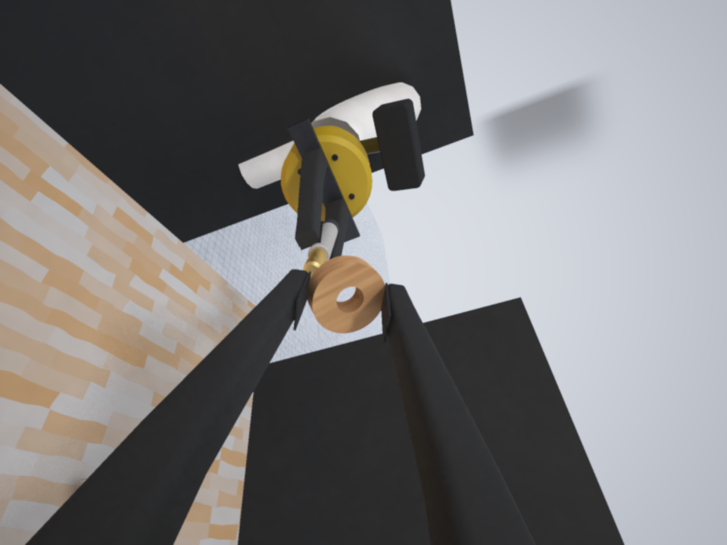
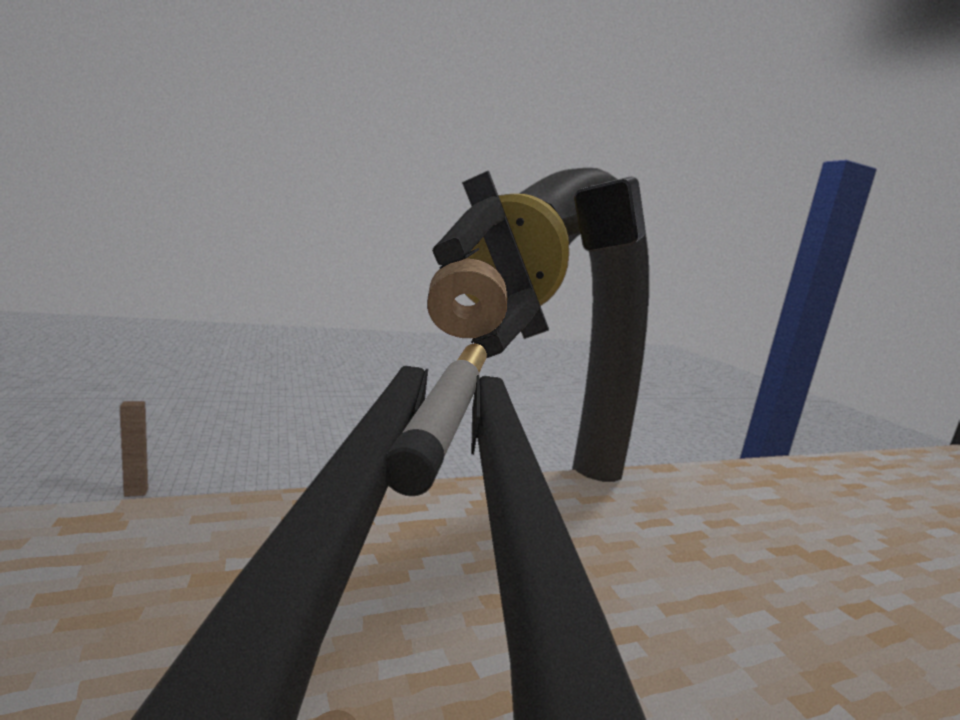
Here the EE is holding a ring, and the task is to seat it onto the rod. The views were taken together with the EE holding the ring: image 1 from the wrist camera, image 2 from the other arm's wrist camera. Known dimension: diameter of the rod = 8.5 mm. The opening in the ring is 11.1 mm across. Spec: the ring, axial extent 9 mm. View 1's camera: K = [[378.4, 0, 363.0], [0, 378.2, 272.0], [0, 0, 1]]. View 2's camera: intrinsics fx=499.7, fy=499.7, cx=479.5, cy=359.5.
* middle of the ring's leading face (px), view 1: (342, 289)
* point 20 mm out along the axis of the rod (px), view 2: (484, 338)
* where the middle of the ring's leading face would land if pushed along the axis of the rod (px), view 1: (345, 276)
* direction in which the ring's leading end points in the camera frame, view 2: [-0.01, 0.63, -0.78]
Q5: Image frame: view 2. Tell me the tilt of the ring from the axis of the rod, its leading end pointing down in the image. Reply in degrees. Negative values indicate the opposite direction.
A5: 20
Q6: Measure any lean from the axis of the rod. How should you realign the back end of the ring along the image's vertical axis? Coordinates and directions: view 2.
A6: Tilt it down
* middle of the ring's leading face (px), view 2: (466, 306)
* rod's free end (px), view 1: (312, 271)
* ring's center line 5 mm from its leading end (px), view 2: (467, 299)
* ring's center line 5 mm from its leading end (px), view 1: (346, 294)
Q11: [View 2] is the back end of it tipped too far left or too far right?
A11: left
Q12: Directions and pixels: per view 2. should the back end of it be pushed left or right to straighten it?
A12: right
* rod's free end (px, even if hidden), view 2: (475, 354)
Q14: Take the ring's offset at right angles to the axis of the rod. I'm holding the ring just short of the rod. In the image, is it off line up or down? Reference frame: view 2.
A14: up
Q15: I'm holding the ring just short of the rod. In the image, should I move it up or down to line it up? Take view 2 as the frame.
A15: down
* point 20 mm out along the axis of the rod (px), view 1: (304, 289)
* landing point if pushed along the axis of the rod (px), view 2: (458, 316)
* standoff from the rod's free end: 0.0146 m
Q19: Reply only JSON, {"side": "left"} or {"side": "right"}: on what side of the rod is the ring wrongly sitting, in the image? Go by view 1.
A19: {"side": "right"}
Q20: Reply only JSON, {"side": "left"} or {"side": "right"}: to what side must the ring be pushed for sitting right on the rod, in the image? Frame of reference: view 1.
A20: {"side": "left"}
